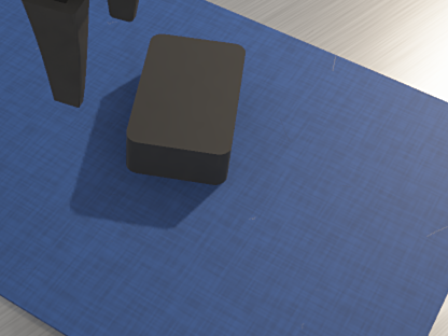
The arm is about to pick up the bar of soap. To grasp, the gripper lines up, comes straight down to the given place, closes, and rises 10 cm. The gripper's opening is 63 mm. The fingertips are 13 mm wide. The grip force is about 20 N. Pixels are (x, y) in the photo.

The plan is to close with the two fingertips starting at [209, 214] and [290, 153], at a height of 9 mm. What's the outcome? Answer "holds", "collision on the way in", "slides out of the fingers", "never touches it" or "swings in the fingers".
never touches it
